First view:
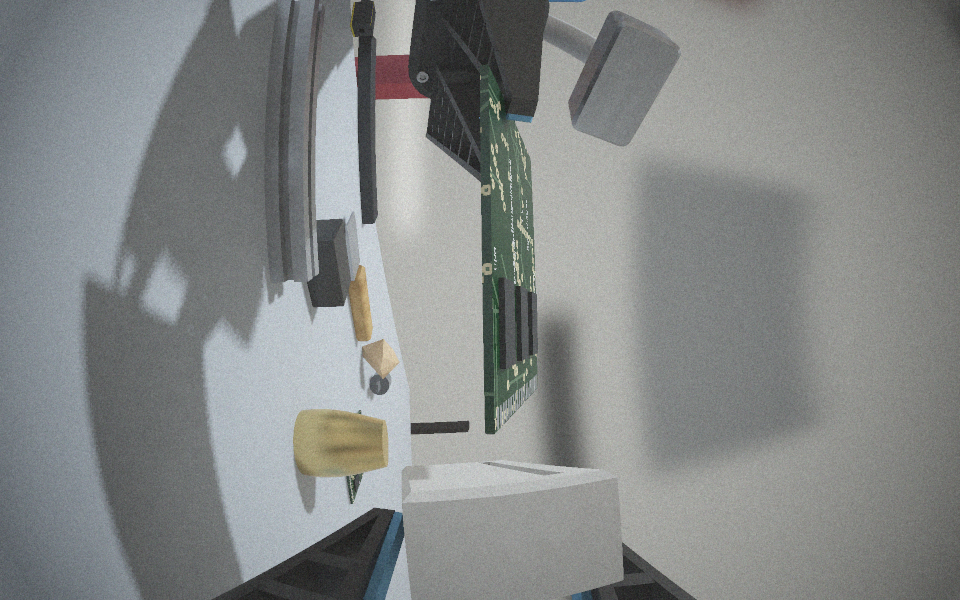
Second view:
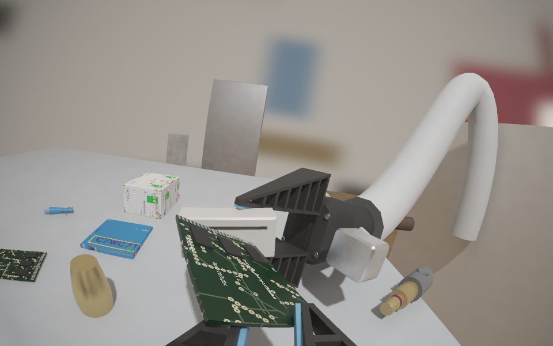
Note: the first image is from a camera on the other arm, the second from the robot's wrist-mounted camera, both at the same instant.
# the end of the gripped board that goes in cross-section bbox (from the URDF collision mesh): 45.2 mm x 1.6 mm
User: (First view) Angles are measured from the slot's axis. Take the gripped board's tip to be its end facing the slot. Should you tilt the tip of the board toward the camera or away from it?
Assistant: toward
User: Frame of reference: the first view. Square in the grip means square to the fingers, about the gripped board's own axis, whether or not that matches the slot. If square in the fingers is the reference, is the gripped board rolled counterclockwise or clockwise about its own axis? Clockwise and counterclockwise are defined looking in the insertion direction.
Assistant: Clockwise
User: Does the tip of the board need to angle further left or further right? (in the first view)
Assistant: Further right
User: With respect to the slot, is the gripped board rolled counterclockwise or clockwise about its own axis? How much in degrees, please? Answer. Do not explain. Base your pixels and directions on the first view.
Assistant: 29° clockwise
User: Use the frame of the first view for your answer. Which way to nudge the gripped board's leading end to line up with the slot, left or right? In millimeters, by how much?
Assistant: 2.8 mm left
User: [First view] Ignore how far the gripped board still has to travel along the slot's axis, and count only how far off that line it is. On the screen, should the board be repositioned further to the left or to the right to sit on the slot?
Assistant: It should be repositioned further to the left.
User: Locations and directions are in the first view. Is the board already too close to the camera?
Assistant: No
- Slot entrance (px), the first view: (509, 466)
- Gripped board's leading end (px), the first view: (518, 405)
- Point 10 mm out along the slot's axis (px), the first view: (504, 416)
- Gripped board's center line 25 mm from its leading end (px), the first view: (516, 287)
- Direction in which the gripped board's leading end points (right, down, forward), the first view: [0.02, 1.00, -0.05]
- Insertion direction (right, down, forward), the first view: [0.08, 0.94, -0.33]
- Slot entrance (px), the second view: (226, 229)
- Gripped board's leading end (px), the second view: (216, 231)
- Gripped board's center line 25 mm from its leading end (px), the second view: (232, 258)
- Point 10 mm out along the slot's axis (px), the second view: (226, 237)
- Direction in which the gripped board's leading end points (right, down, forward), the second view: [-0.50, -0.23, 0.83]
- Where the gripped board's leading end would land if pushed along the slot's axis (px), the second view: (217, 221)
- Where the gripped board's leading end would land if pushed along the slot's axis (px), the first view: (523, 463)
